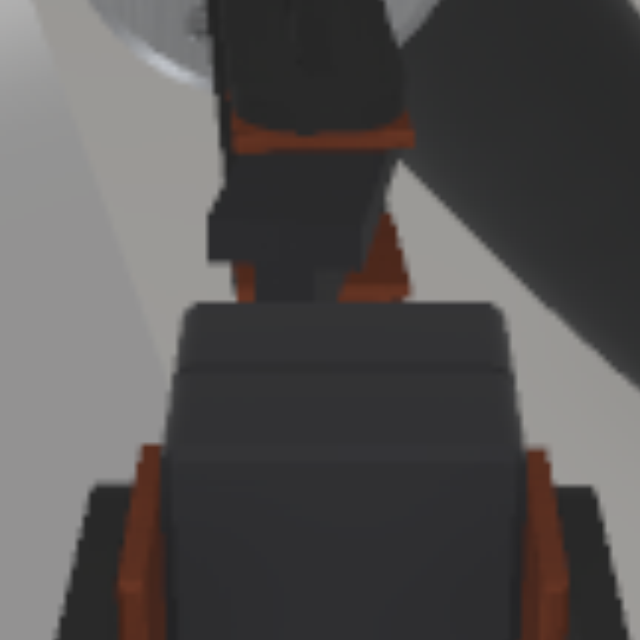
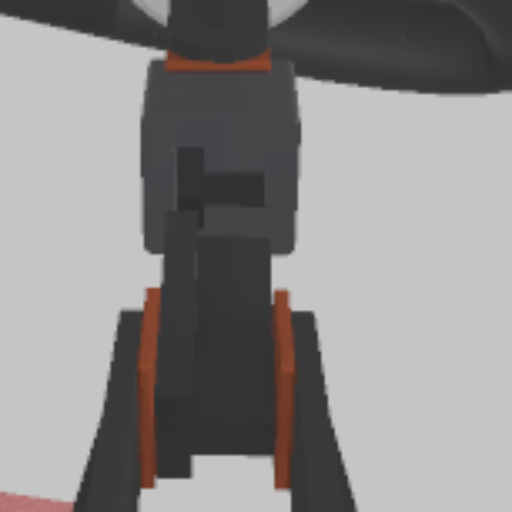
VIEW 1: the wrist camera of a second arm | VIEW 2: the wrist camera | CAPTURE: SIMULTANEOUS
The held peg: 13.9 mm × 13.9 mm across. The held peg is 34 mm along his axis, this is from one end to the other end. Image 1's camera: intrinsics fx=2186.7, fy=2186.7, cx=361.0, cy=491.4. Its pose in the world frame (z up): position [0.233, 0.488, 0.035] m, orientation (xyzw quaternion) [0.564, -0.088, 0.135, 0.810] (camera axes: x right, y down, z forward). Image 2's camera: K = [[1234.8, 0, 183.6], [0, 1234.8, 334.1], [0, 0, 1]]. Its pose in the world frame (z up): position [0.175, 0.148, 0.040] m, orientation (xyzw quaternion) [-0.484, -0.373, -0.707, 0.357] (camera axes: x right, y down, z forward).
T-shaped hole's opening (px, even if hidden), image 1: (343, 444)
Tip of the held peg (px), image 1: (284, 295)
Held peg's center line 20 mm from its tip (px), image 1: (318, 211)
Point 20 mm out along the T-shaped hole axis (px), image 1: (344, 334)
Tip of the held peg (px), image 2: (218, 252)
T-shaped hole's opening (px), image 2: (219, 189)
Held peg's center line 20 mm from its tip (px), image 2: (216, 353)
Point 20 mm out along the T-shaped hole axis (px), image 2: (219, 255)
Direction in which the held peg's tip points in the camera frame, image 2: [0.03, -0.68, 0.74]
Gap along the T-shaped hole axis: 28.0 mm
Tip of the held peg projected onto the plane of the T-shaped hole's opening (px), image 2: (219, 158)
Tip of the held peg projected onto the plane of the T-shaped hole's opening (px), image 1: (275, 442)
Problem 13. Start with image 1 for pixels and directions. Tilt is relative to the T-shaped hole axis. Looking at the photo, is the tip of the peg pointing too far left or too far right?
It's pointing too far left.
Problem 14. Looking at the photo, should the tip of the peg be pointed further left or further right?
It should be pointed further right.
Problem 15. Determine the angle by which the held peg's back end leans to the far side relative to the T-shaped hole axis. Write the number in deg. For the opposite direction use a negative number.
0
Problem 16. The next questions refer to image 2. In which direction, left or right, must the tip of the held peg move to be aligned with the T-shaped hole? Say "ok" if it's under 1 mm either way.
ok
